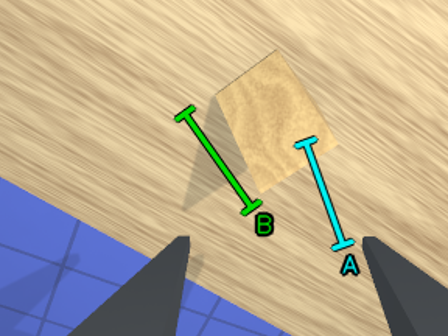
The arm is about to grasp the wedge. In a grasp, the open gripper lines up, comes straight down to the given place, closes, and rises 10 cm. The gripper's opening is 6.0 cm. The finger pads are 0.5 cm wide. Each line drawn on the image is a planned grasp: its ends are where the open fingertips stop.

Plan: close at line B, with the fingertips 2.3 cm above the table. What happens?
The fingers miss it, and close on air.
